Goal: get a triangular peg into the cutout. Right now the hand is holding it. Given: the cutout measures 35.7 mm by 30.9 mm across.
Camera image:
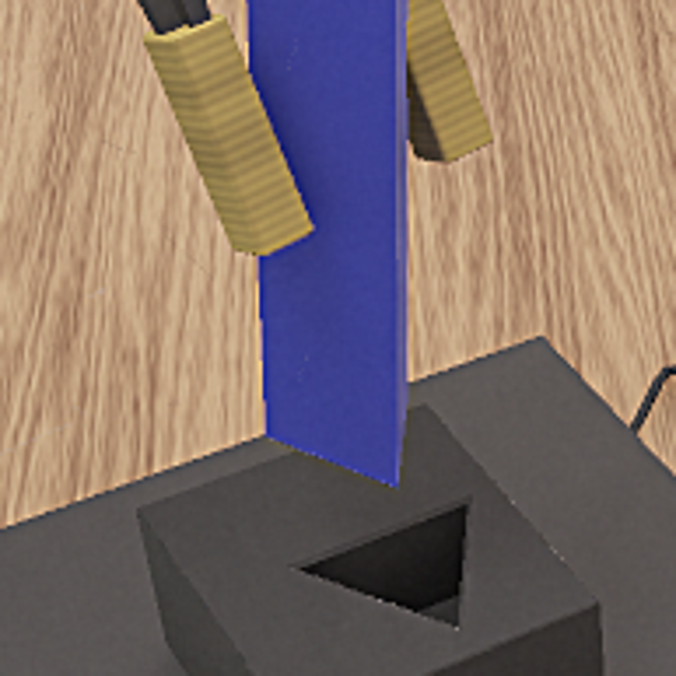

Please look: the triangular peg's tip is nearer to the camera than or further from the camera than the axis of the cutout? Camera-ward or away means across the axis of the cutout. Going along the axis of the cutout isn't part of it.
Further
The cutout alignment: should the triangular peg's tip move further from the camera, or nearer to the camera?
Nearer
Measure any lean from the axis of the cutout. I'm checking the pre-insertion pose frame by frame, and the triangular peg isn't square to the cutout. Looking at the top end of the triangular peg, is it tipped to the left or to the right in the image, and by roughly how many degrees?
To the right, about 5.8°
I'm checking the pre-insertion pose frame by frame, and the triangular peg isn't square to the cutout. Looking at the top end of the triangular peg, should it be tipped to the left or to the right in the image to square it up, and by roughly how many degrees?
To the left, about 5.8°
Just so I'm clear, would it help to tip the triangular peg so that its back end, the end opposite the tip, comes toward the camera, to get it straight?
Yes
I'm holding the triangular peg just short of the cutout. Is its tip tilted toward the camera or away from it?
Toward the camera.
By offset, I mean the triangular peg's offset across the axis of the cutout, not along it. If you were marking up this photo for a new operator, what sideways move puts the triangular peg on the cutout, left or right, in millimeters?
Right, 6.1 mm
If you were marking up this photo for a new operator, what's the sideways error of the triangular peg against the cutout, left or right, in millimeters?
Left, 6.1 mm
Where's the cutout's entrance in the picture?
(407, 562)
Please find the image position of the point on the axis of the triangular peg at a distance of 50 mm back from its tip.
(353, 215)
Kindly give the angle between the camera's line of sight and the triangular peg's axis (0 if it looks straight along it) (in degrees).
53.6 degrees
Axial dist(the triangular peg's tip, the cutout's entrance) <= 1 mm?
No
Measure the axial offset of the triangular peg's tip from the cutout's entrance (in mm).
21.8 mm
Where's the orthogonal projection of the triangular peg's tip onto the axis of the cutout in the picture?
(395, 474)
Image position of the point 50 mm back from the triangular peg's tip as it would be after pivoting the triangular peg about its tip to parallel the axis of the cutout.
(324, 223)
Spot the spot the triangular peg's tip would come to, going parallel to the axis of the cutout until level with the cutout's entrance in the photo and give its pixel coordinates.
(370, 532)
